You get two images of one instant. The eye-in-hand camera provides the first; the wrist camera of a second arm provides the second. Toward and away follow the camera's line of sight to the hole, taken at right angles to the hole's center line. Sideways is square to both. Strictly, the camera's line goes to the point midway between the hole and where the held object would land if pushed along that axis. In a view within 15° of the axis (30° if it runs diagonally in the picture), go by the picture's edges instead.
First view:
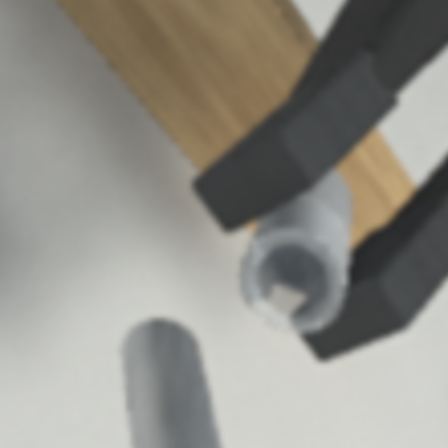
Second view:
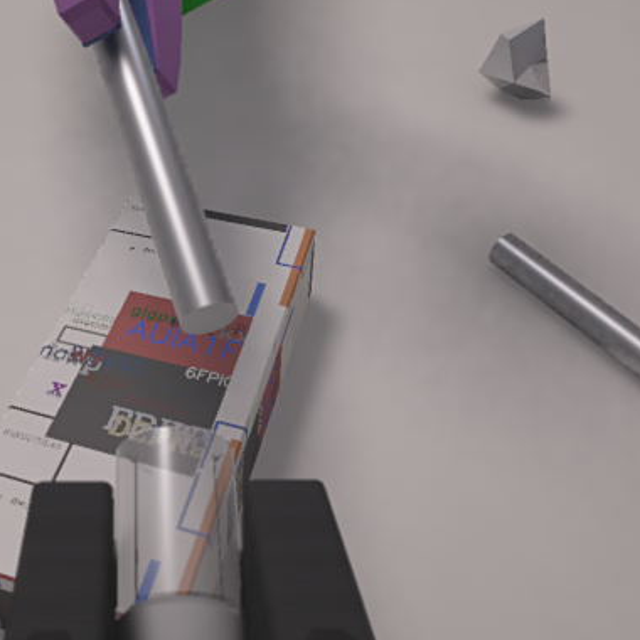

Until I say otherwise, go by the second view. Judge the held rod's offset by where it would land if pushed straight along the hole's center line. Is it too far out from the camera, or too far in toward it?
Too far out from the camera, 11.9 mm.
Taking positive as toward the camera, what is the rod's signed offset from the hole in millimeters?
-11.9 mm
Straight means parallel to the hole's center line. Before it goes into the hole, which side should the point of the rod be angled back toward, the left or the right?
It should be angled back toward the left.
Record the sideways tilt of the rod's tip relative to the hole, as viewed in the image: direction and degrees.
Right, 14°
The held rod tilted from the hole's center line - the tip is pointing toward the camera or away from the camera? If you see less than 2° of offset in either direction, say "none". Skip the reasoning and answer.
Away
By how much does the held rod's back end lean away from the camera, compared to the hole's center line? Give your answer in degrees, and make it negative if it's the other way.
-6
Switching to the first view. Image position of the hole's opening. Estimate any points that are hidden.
[292, 282]
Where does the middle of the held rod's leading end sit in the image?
[161, 354]
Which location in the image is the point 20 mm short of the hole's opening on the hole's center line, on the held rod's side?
[281, 327]
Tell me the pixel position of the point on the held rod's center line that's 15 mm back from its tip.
[172, 420]
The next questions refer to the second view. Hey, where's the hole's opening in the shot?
[174, 451]
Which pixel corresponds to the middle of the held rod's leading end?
[209, 318]
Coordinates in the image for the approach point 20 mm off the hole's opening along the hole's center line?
[170, 312]
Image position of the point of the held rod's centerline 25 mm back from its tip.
[164, 185]
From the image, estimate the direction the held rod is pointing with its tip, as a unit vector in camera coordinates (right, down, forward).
[0.24, 0.80, -0.55]
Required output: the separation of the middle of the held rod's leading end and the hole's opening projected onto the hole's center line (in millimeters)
26.7
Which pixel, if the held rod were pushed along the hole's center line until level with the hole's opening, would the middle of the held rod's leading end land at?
[220, 492]
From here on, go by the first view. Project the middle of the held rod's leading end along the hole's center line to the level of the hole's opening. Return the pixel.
[193, 290]
